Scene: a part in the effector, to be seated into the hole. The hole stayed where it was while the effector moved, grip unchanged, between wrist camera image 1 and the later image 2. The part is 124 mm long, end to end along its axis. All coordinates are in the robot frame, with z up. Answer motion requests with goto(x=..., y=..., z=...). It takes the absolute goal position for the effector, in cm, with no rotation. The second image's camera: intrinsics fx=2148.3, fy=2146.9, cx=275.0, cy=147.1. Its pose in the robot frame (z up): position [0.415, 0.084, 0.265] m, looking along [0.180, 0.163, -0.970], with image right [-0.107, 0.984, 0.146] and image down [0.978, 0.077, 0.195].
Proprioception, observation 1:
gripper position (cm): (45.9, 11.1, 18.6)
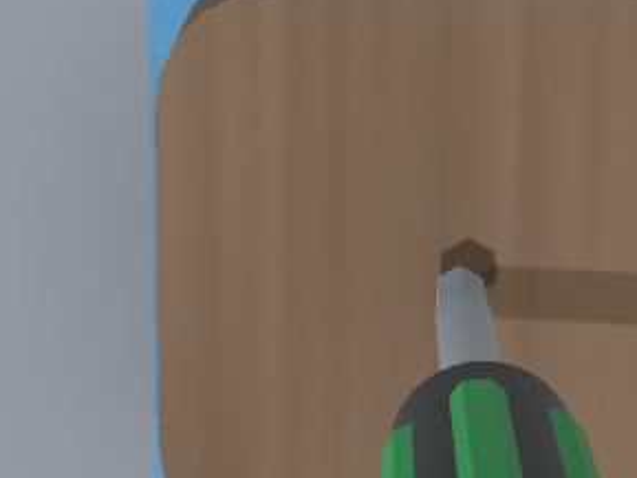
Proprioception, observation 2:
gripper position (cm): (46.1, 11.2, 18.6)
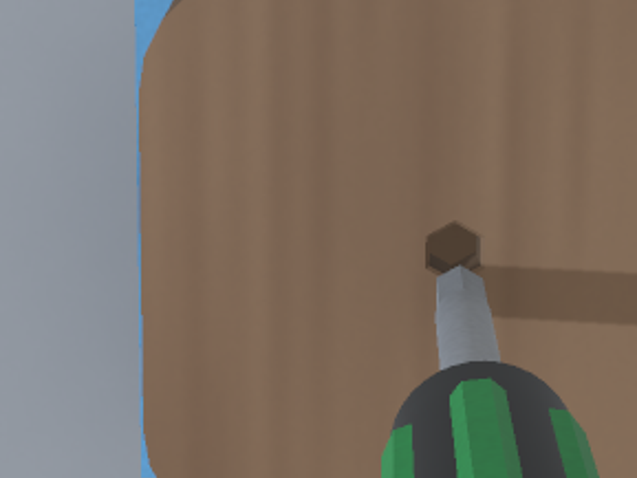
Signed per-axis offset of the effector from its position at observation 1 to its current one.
(0.2, 0.1, 0.0)
